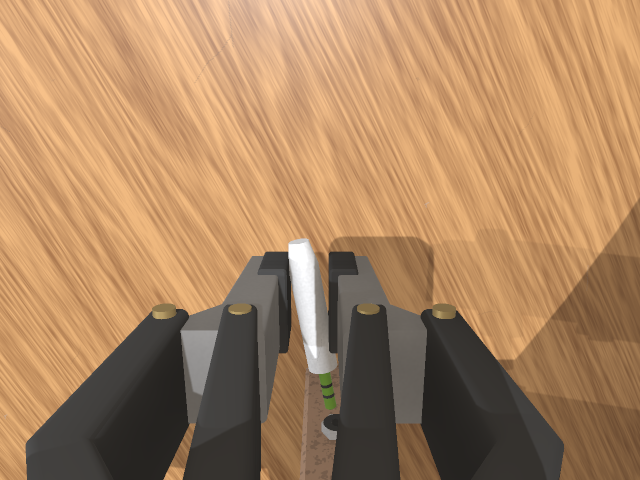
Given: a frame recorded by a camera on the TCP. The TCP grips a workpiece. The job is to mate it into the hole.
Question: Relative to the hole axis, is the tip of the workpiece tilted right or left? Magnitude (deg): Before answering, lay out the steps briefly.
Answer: Tip at [331, 407]
50 mm back along its center line: [300, 250]
If it were straight, that would be at [332, 248]
The difference has a component of 31.7 px left
At about 3.63 px/mm, that's 31.7 / 3.63 = 8.7 mm
Its tail end leans asin(8.7 / 50) = 10° that way, so its tip points right
=> 10° right

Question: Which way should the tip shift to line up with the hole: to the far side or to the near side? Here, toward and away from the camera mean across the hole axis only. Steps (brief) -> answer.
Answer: Tip at [331, 407], hole at [338, 422]
Gap along the axis ≈ 6.6 mm
Pushed straight in, it lands at [331, 426]
Its miss has a component of 4.2 px to the near side
Scale that way ≈ 1.92 px/mm
Offset = 4.2 / 1.92 = 2.2 mm
=> far side

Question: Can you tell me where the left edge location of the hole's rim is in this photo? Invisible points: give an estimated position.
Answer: [331, 422]

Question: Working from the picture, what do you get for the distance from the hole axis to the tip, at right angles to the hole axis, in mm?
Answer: 3.1
